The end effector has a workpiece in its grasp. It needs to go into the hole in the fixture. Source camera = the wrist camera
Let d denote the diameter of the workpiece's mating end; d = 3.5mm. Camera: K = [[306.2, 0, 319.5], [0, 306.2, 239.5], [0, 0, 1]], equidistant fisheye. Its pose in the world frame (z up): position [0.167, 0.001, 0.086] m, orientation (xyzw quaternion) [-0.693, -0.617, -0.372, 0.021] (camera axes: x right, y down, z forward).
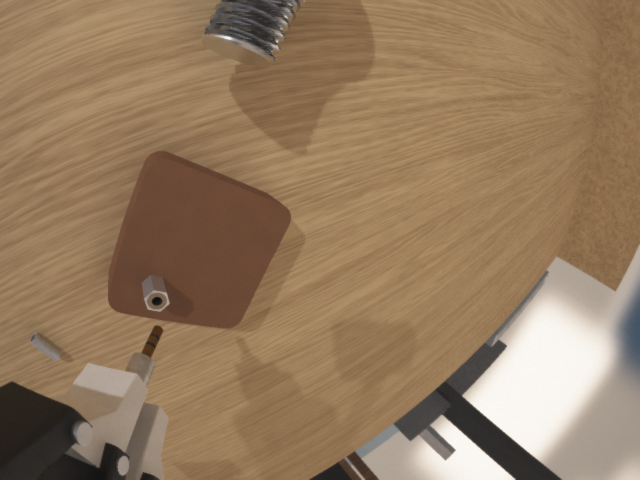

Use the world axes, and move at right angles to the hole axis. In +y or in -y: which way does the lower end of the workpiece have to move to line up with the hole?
+y
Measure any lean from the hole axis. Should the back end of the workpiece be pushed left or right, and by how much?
Right, 32°
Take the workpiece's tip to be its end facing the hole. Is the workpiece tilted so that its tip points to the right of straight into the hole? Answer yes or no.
yes
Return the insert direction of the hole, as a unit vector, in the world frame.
[0.00, 0.00, -1.00]
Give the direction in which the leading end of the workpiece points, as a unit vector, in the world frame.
[-0.02, 0.53, -0.85]
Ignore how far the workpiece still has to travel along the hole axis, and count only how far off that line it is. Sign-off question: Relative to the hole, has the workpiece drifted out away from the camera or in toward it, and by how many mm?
Out away from the camera, 2 mm
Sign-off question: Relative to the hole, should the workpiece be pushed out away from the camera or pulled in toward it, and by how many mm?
In toward the camera, 2 mm
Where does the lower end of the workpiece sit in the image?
[159, 328]
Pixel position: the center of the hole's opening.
[157, 301]
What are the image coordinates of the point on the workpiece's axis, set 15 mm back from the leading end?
[142, 363]
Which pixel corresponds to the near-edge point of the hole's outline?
[156, 296]
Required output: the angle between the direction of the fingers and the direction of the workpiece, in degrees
0°
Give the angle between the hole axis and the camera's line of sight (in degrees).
37°
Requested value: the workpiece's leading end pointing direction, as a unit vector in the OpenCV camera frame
[-0.01, -0.51, 0.86]
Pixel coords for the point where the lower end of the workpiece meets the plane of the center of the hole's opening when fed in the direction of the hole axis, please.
[153, 305]
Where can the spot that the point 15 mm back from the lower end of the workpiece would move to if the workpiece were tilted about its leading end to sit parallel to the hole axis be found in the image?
[167, 360]
